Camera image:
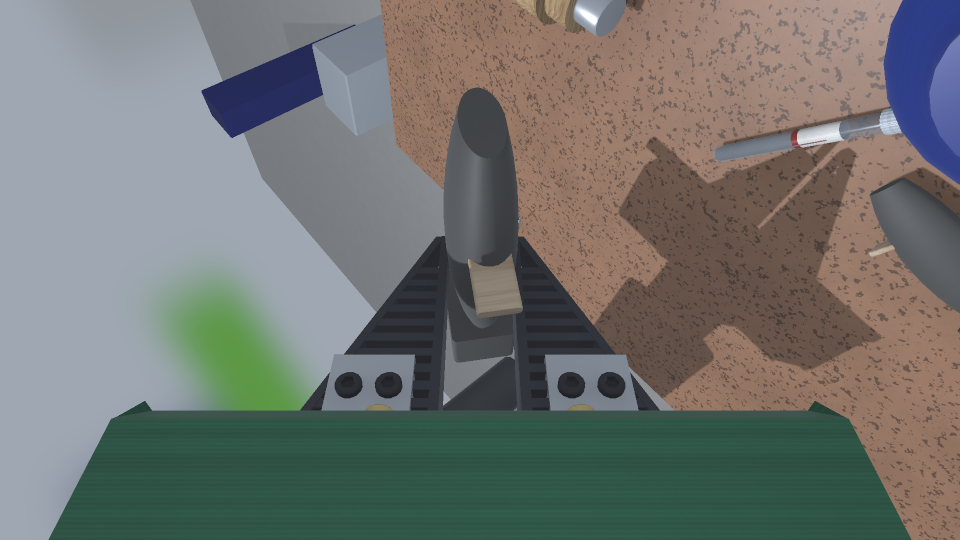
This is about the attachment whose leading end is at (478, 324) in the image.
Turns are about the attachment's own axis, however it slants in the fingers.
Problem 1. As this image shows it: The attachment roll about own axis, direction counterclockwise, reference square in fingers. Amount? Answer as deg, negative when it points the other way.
+9

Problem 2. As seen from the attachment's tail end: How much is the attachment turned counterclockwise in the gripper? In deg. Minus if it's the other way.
+9

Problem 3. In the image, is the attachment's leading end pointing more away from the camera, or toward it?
Away

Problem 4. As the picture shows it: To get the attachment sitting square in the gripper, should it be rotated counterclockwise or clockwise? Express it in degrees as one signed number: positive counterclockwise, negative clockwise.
-9
